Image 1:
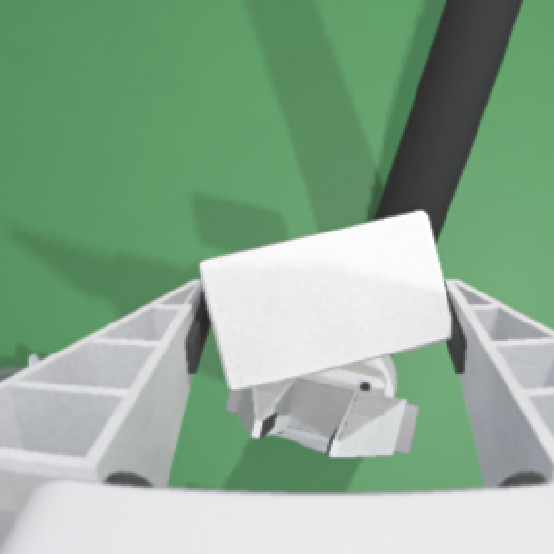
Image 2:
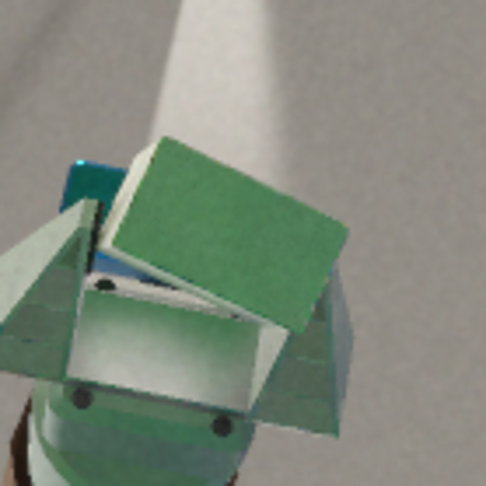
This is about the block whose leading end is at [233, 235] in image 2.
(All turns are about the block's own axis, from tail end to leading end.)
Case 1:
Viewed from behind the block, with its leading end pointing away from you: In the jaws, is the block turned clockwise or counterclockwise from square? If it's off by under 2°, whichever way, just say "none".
Counterclockwise

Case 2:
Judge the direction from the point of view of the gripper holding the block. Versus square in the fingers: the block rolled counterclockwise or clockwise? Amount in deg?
Counterclockwise, 13°

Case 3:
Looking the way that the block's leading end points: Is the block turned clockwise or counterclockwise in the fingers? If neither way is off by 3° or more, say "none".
Counterclockwise
